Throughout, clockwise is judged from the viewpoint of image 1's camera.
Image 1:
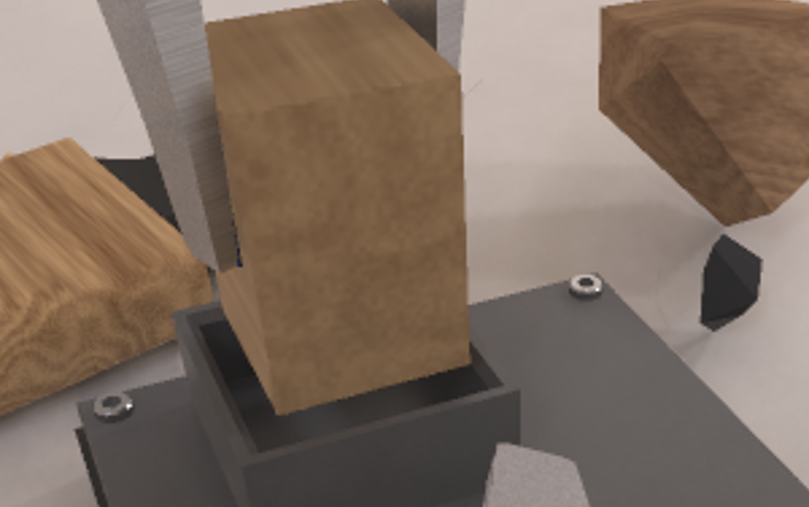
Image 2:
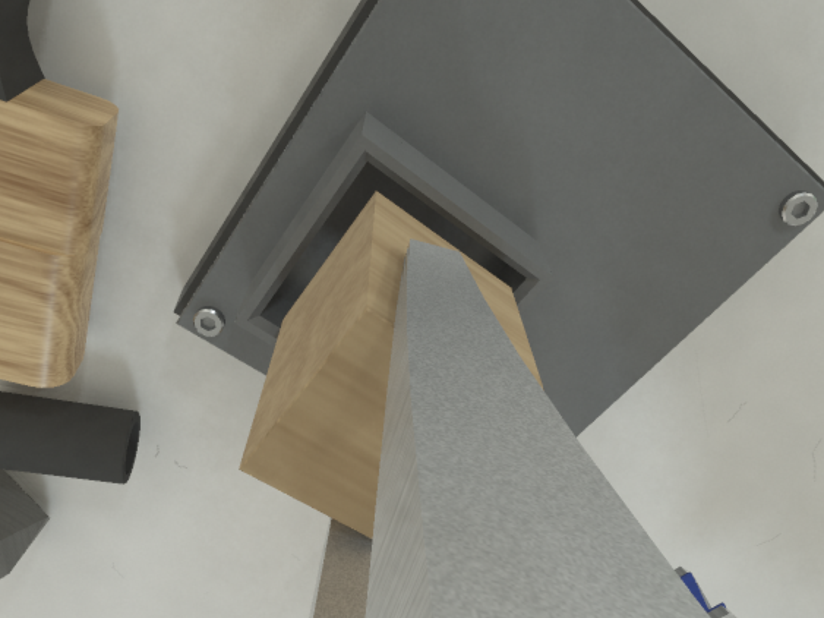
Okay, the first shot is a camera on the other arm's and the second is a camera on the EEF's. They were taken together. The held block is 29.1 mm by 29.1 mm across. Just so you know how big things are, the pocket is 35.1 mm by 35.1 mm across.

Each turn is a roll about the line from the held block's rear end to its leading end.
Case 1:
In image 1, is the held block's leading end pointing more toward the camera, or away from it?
Away

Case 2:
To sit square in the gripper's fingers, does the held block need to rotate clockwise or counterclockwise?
Counterclockwise

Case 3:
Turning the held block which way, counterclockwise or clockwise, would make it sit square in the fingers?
Counterclockwise
